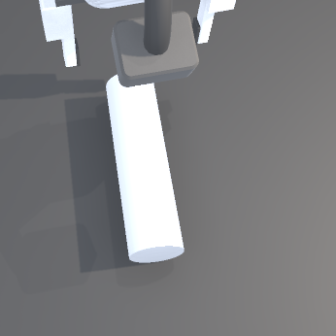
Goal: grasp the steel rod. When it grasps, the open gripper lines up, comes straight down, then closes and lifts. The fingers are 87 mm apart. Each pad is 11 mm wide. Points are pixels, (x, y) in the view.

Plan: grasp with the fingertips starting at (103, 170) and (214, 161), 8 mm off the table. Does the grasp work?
Yes
